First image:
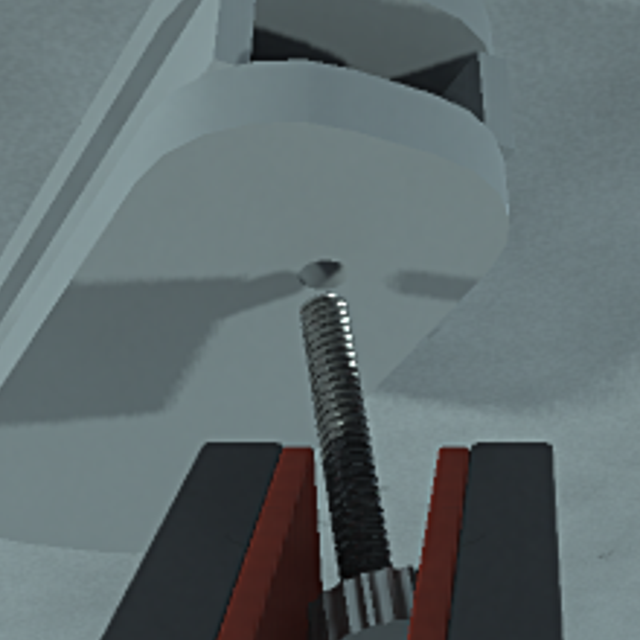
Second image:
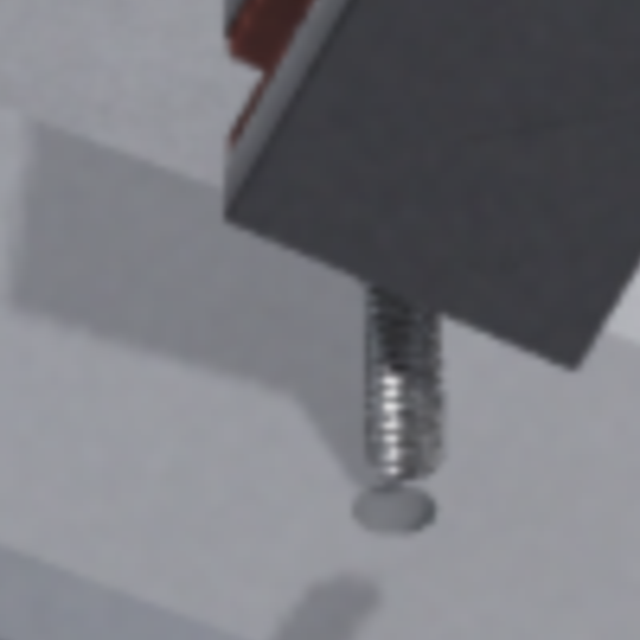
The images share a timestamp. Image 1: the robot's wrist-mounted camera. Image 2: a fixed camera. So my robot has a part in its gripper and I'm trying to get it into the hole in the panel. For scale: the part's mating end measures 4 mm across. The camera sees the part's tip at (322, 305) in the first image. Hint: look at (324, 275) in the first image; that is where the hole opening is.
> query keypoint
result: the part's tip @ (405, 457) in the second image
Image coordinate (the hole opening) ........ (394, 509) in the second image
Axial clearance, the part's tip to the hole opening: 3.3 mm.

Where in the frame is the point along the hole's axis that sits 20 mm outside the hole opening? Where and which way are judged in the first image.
(318, 509)

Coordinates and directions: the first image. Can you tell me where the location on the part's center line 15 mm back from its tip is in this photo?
(350, 477)

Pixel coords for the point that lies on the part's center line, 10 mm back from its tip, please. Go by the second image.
(402, 319)

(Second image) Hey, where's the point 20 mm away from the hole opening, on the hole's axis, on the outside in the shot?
(390, 189)

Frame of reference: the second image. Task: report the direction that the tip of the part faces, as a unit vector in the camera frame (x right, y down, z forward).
[-0.04, 0.67, 0.74]

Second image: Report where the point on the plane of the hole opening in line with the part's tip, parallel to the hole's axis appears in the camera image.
(406, 510)

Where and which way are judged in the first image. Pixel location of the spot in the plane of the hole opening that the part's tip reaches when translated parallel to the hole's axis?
(323, 271)

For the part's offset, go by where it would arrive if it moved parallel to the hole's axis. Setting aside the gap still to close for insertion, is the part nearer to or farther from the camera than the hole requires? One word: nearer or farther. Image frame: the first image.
nearer

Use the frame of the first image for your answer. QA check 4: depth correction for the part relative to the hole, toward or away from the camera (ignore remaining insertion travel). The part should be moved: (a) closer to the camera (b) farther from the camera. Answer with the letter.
b

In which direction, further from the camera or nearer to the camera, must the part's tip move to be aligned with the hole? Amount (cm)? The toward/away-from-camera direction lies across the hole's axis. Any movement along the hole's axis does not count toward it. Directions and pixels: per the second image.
0.00 cm

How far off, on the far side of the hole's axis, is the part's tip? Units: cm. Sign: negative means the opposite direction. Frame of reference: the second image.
0.00

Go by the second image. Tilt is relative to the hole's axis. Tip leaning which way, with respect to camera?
Away from the camera.
